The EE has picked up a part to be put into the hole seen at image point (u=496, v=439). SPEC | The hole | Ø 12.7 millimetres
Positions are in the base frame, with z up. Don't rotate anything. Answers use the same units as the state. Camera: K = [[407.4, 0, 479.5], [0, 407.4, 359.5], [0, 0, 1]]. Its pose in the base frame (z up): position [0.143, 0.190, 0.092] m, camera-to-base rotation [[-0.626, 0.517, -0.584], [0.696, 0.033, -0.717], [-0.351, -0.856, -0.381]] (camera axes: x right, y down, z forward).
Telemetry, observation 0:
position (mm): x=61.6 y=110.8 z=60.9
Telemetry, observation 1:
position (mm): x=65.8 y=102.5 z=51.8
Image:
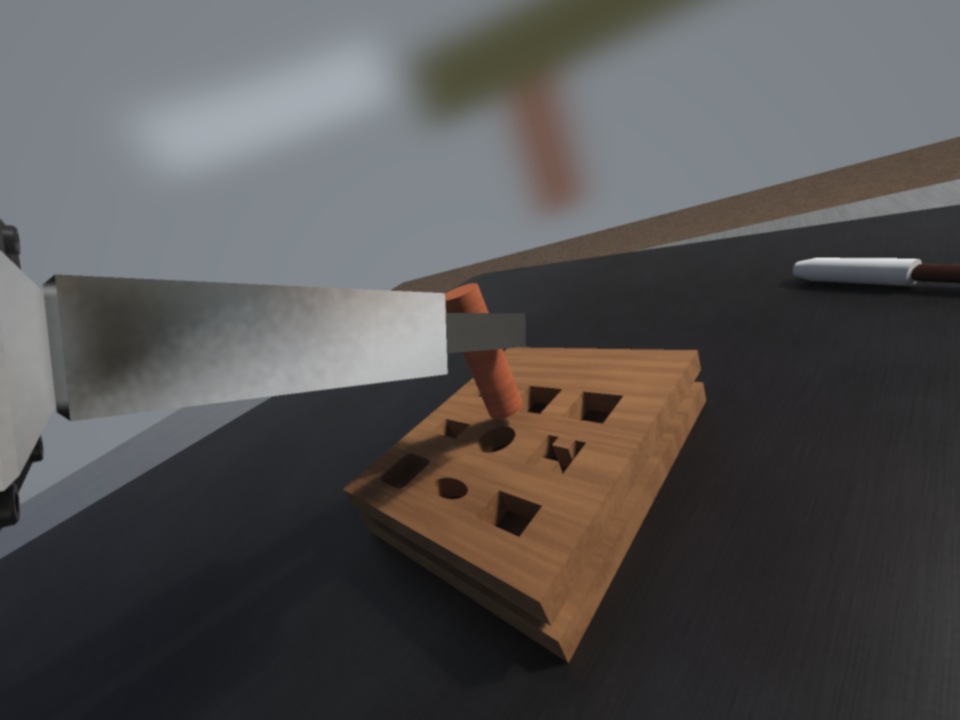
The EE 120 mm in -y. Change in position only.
x=0.0 y=-120.0 z=0.0
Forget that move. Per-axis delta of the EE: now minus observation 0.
x=4.2 y=-8.3 z=-9.1
